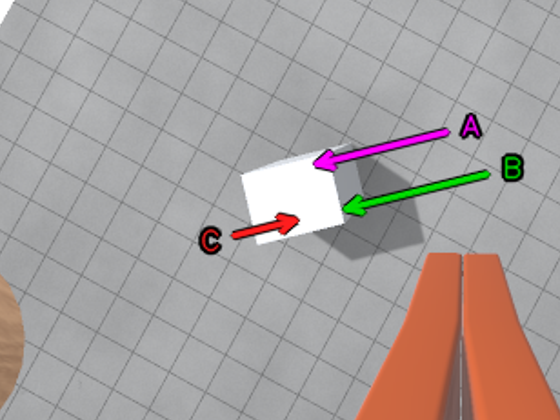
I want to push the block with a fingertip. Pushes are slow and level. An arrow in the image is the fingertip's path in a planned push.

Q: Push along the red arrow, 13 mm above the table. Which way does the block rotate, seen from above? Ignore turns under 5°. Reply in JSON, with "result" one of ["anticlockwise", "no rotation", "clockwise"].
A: {"result": "anticlockwise"}
